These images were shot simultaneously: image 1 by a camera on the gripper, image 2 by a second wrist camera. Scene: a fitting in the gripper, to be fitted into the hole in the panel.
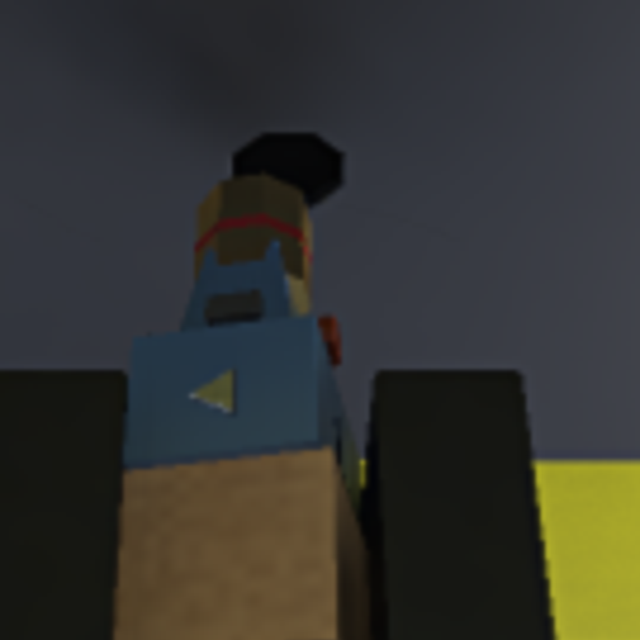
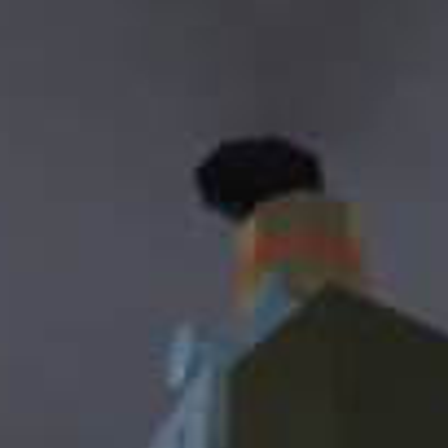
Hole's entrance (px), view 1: (287, 172)
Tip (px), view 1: (253, 209)
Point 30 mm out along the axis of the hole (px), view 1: (292, 441)
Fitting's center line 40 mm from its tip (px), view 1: (250, 610)
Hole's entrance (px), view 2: (260, 183)
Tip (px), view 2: (302, 230)
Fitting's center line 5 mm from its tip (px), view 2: (303, 277)
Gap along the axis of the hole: 6.5 mm
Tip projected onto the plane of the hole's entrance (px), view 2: (302, 171)
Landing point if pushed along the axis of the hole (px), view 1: (253, 157)
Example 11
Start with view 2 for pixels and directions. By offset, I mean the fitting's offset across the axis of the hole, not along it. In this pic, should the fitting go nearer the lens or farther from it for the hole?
Farther
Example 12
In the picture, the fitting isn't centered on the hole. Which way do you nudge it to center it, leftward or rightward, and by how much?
Leftward, 3.5 mm
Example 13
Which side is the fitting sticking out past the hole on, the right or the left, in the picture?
right
